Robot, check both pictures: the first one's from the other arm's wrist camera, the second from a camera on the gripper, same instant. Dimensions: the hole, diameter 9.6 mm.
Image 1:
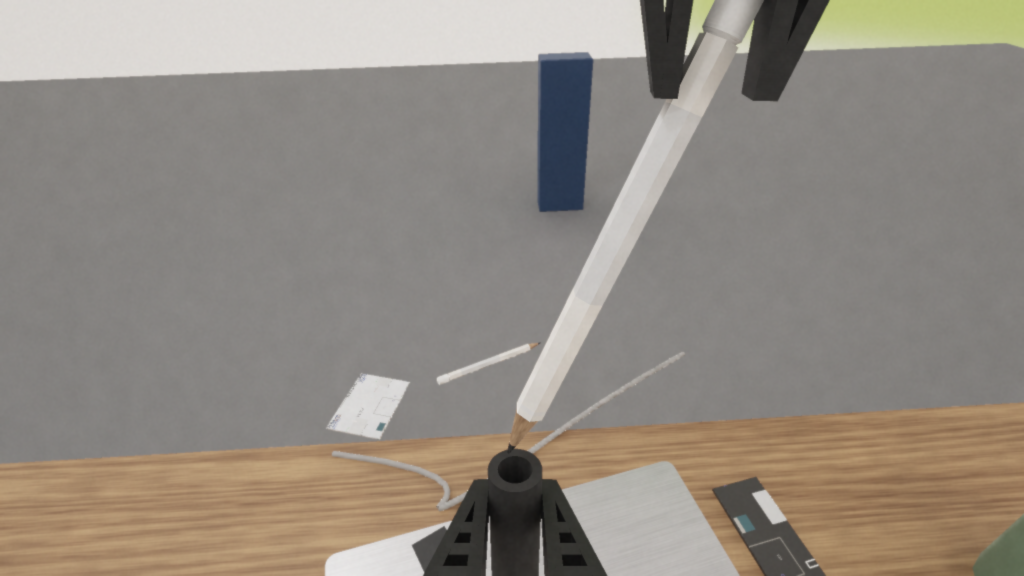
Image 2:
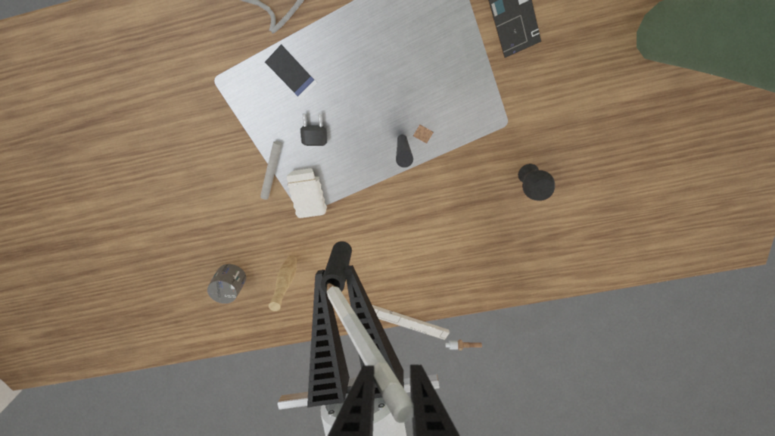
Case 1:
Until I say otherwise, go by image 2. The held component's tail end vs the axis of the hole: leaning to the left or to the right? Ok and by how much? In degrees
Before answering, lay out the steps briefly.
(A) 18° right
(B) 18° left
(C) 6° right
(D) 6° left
Leading end at [327, 283]
50 mm back along its center line: [348, 318]
If it were straight, that would be at [313, 332]
The difference has a component of 30.5 px to the right
At about 1.99 px/mm, that's 30.5 / 1.99 = 15.3 mm
Its tail end leans asin(15.3 / 50) = 18° that way, so its leading end points to the left
Answer: A

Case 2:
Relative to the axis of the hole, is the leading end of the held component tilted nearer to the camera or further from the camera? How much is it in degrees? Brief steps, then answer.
Leading end at [327, 283]
50 mm back along its center line: [348, 318]
If it were straight, that would be at [313, 332]
The difference has a component of 17.7 px nearer to the camera
At about 1.69 px/mm, that's 17.7 / 1.69 = 10.5 mm
Its tail end leans asin(10.5 / 50) = 12° that way, so its leading end points further from the camera
Answer: Further, 12°

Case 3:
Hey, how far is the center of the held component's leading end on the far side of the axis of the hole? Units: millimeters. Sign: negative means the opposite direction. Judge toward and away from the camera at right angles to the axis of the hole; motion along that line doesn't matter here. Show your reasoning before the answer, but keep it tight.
Image 2: leading end at [327, 283], hole at [332, 284]
Image 1: leading end at [508, 452], hole at [515, 469]
Let g be the gap along the axis, d the offset away from image 2's camera, and s the offset to the right in image 2
s ≈ -3.1 mm
In image 2 it looks -0.3 mm out along the axis: 0.5 g + 0.86 d + 0.01 s = -0.3
In image 1 it looks 4.3 mm out along the axis: 0.67 g - 0.67 d - 0.33 s = 4.3
Solving: g = 2.9 mm, d = -2.0 mm
Answer: -2.0

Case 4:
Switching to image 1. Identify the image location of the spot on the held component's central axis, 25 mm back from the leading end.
[543, 383]

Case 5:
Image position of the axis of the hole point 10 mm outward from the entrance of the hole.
[515, 442]

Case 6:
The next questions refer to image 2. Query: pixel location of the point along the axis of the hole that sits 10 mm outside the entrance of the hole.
[330, 293]

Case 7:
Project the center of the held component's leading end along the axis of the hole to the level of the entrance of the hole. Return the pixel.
[328, 280]

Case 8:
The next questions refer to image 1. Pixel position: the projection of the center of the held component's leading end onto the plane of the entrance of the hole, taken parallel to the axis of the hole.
[508, 460]
